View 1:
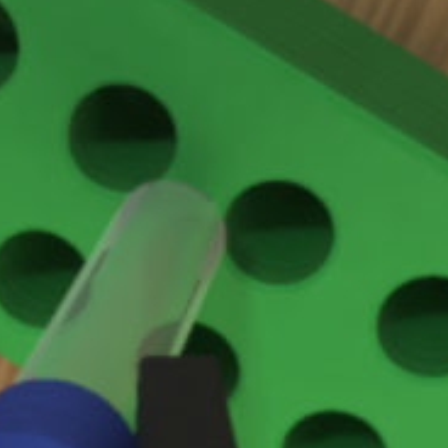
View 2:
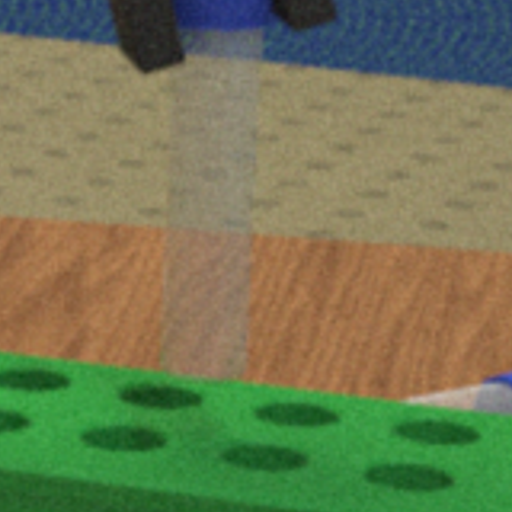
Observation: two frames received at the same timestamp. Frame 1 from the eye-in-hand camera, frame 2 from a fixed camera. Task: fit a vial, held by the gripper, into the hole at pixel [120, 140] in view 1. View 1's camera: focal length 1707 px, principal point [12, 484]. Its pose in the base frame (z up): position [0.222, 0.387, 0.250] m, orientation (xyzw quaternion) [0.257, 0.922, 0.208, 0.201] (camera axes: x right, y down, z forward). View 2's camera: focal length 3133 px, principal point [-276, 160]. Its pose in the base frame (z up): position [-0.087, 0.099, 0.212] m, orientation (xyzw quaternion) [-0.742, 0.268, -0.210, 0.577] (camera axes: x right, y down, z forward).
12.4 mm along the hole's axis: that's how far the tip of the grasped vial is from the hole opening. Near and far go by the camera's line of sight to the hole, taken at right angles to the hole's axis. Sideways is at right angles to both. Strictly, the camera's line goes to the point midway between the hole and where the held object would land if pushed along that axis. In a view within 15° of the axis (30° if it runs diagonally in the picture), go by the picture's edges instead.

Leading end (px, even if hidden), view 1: [170, 231]
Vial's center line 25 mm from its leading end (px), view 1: [130, 310]
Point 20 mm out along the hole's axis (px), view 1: [86, 192]
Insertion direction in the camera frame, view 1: [0.26, -0.49, 0.83]
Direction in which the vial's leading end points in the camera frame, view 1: [0.26, -0.49, 0.83]
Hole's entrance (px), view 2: [264, 454]
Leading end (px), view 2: [202, 372]
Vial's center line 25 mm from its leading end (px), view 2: [208, 229]
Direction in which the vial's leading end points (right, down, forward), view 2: [0.00, 0.97, 0.24]
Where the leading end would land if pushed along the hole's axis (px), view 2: [199, 441]
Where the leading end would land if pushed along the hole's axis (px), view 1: [188, 197]
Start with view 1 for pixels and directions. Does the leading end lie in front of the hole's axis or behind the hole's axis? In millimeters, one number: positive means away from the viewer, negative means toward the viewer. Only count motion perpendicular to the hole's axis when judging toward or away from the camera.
+2.1
